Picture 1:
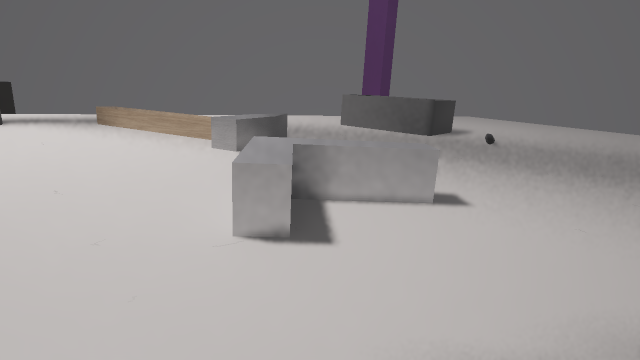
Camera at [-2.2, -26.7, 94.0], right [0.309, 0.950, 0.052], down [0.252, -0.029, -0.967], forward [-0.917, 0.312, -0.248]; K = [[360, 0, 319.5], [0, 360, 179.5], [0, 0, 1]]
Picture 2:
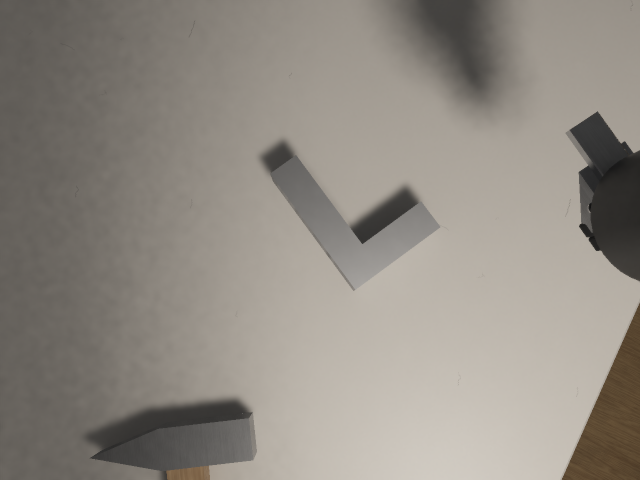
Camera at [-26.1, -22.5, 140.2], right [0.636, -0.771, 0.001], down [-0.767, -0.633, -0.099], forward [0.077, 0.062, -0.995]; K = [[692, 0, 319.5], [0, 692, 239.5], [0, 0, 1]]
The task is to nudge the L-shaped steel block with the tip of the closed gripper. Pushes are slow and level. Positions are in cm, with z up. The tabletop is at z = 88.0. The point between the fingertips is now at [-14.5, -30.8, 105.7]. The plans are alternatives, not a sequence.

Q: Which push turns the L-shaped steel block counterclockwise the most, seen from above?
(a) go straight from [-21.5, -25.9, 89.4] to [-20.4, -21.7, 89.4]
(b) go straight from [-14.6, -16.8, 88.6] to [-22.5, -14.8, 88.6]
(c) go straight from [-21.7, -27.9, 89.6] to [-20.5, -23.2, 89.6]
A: (b)
